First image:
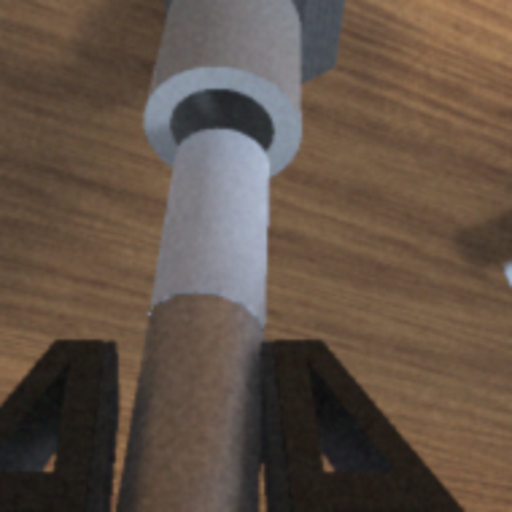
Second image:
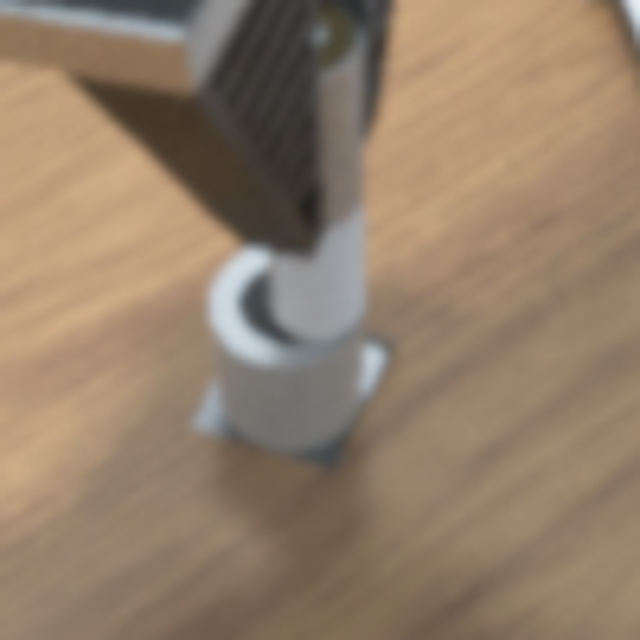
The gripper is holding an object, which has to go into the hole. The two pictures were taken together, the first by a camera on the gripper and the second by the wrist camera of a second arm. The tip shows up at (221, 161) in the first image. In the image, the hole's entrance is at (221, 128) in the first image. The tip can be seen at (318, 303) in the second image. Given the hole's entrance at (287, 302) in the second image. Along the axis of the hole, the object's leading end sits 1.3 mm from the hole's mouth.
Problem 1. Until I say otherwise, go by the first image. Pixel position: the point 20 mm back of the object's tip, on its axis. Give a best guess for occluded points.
(205, 333)
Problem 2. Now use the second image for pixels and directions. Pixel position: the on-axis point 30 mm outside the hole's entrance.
(281, 134)
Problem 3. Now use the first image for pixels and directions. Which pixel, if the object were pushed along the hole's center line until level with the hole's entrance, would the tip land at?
(222, 153)
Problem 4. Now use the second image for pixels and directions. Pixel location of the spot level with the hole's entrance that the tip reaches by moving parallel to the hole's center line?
(318, 309)
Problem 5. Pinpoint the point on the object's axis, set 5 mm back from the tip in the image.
(317, 277)
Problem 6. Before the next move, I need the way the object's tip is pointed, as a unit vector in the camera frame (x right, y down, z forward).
[0.06, 0.55, 0.83]
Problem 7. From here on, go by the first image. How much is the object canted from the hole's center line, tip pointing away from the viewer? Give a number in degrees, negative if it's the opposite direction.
1
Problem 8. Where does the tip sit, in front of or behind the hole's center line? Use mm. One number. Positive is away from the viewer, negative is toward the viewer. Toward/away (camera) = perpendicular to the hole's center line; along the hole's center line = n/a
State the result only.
3.7
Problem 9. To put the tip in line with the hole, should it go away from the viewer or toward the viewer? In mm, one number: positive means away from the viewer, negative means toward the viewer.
-3.7
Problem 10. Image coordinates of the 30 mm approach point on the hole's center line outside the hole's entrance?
(189, 415)
